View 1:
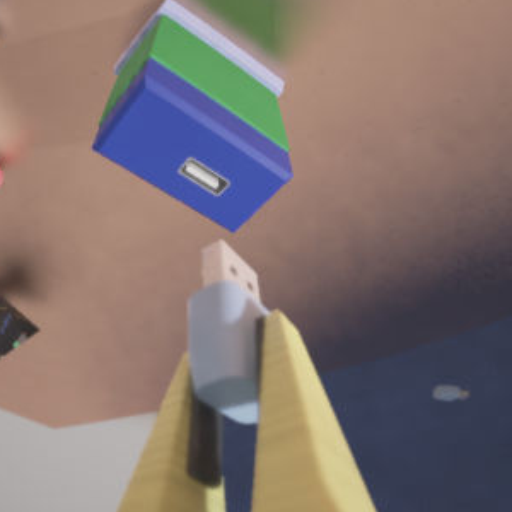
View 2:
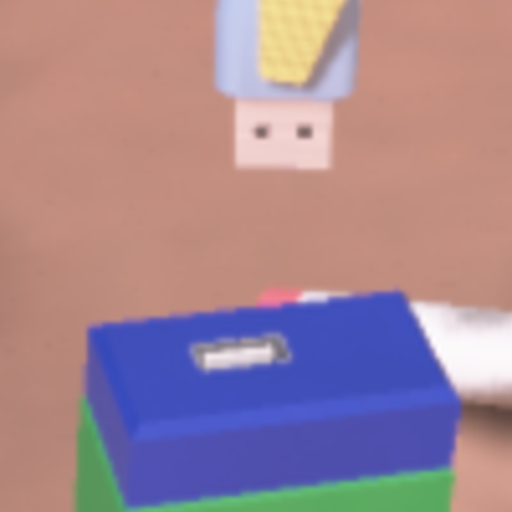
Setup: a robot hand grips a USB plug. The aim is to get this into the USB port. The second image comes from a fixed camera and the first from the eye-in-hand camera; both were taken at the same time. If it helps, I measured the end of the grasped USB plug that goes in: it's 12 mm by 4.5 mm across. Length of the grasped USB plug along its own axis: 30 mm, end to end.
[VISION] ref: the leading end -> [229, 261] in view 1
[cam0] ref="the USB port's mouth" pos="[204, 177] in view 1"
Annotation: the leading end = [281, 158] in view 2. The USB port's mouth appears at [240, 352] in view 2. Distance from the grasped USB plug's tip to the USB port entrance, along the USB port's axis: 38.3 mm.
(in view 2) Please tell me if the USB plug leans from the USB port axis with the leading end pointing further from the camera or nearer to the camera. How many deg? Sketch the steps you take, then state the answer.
If it were straight, the USB plug would be seen about 56° from end-on
It's seen about 55° from end-on
Its tail end leans 56 - 55 = 1° nearer to the camera, so its leading end points further from the camera
Answer: Further, 1°
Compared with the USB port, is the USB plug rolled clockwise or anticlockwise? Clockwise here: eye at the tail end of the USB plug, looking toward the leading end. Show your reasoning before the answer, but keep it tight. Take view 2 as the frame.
Across its leading end, its midline runs from [234, 157] to [329, 159]
Matched to the USB port, that would run from [236, 165] to [327, 152]
So it's rolled about 16° clockwise
Answer: Clockwise
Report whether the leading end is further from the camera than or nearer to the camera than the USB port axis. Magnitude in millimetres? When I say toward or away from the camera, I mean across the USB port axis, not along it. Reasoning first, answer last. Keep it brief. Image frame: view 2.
View 2: leading end at [281, 158], USB port at [240, 352]
View 1: leading end at [229, 261], USB port at [204, 177]
Let g be the gap along the axis, d the offset away from view 2's camera, and s the offset to the right in view 2
s ≈ 2.9 mm
In view 2 it looks 24.9 mm out along the axis: 0.78 g + 0.62 d = 24.9
In view 1 it looks 5.0 mm across the axis (right is positive): -0.82 d - 0.57 s = 5.0
Solving: g = 38.4 mm, d = -8.1 mm
Answer: Nearer, 8.1 mm
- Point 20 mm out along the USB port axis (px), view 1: [203, 227]
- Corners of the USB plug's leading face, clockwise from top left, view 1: [200, 249], [220, 237], [256, 273], [237, 283]
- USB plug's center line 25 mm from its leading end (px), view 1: [240, 375]
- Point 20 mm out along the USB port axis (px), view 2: [251, 235]
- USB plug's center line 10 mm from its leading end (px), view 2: [284, 92]
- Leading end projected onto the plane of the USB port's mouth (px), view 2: [258, 392]
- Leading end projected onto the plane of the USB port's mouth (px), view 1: [225, 154]
